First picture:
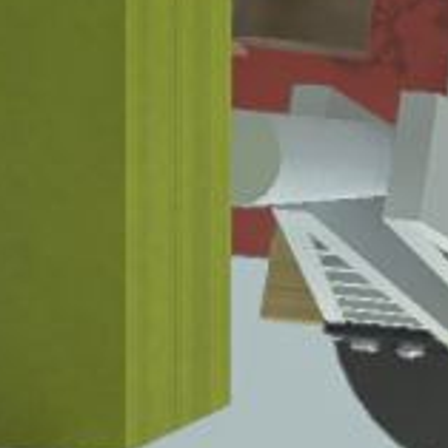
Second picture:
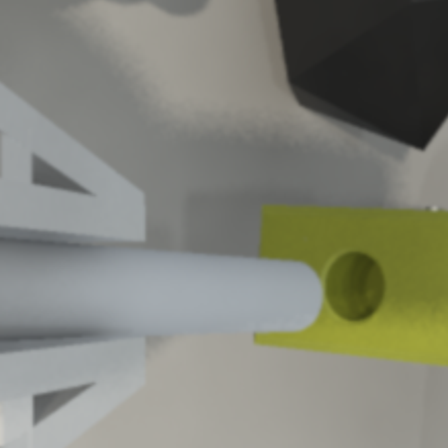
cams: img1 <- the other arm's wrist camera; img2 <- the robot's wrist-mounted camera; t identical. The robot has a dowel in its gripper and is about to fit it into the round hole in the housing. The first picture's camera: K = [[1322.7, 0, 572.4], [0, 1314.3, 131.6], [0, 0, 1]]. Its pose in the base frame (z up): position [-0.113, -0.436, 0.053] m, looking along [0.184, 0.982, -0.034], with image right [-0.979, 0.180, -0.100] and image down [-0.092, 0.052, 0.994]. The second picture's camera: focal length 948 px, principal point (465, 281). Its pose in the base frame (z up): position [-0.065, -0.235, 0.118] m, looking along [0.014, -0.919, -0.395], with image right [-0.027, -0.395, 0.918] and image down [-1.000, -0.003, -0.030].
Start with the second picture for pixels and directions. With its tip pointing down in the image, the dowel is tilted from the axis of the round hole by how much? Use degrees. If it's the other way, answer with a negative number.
+1

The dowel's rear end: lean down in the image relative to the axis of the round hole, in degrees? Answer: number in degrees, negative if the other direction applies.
-1

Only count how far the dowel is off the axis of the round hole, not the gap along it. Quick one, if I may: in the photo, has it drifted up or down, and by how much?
Down, 1.3 mm

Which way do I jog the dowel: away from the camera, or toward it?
away

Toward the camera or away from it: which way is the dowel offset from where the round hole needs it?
Toward

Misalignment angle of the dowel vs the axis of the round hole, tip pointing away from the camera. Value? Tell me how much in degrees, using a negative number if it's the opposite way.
+1
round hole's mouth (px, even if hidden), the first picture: (112, 114)
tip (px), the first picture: (234, 158)
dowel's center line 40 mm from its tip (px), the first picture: (376, 159)
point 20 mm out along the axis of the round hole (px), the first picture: (231, 117)
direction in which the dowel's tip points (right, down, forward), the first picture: [-0.16, -0.02, -0.99]
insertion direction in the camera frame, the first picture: [-0.17, 0.00, -0.99]
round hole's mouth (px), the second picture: (351, 286)
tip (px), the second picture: (292, 296)
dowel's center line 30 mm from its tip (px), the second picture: (99, 291)
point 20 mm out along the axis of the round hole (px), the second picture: (259, 284)
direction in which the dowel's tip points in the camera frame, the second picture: [0.42, 0.03, 0.91]
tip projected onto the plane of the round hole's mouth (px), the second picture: (372, 296)
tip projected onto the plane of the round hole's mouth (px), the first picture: (127, 163)
